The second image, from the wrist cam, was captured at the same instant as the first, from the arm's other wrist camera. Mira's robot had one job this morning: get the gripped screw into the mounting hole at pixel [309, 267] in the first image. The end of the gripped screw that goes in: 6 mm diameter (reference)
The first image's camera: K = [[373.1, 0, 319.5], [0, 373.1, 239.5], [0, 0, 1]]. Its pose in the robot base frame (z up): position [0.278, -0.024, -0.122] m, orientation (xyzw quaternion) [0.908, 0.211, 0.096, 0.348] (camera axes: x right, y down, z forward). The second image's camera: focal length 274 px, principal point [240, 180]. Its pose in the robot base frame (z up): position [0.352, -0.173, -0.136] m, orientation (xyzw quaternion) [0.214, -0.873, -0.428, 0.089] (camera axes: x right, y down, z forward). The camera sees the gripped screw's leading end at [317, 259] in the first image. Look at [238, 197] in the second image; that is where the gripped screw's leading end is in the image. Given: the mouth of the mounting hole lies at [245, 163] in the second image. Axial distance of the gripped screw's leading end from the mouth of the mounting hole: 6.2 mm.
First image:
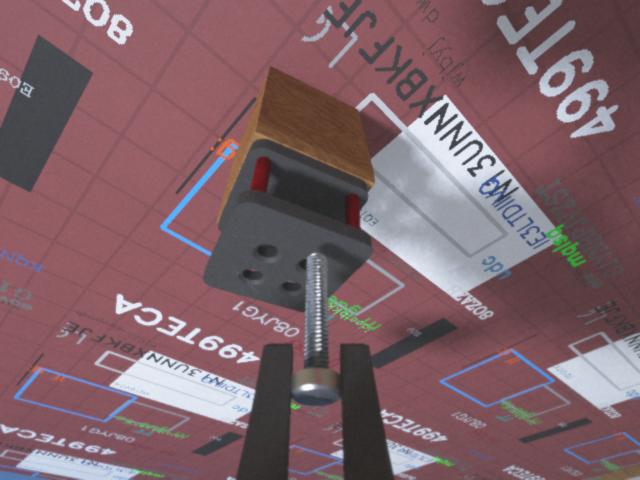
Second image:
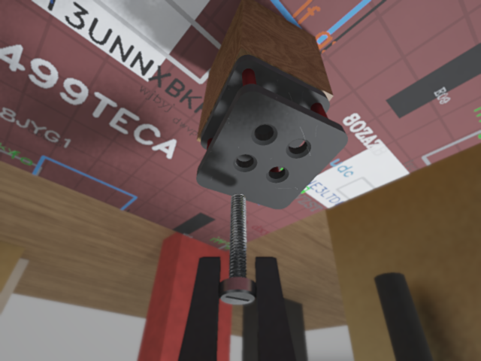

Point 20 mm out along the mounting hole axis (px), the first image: [305, 323]
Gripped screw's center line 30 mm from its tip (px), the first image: [316, 357]
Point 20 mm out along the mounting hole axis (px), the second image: [248, 203]
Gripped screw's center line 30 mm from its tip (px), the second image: [237, 269]
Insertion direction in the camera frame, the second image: [-0.03, -0.71, 0.71]
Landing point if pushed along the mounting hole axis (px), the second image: [237, 186]
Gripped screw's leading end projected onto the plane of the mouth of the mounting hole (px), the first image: [317, 242]
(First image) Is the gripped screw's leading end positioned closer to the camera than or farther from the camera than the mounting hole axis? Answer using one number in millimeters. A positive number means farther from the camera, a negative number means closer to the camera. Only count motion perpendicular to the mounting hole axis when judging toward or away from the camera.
-12.7
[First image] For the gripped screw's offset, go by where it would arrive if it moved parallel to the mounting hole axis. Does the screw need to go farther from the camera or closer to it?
Farther from the camera, by 12.7 mm.
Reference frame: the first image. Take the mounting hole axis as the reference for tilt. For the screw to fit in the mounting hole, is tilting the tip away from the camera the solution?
No
